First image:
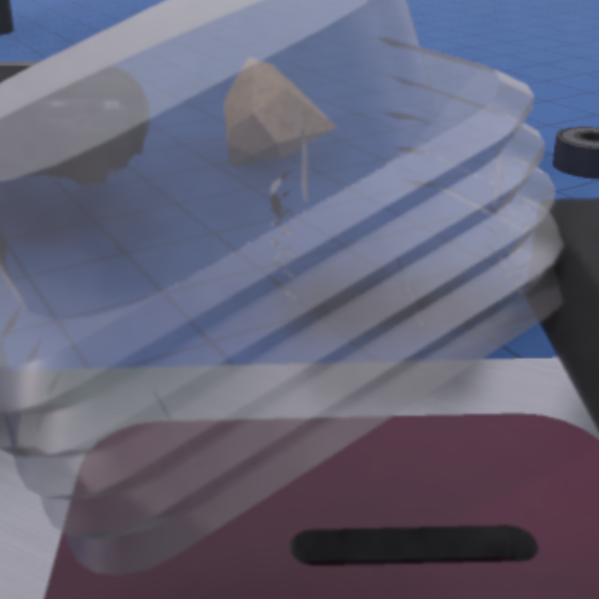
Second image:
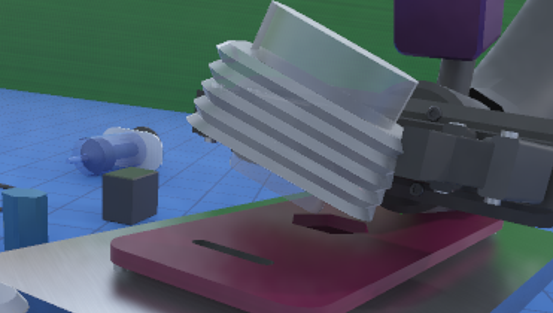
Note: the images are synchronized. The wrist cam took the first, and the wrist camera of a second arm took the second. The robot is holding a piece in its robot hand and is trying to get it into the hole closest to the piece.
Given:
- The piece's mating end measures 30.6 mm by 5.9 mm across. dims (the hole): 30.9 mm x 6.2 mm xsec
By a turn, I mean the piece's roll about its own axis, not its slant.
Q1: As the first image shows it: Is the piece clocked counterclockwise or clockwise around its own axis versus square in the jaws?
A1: counterclockwise
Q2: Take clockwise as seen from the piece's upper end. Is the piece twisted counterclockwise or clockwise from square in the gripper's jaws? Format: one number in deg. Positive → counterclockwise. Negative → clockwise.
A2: 23
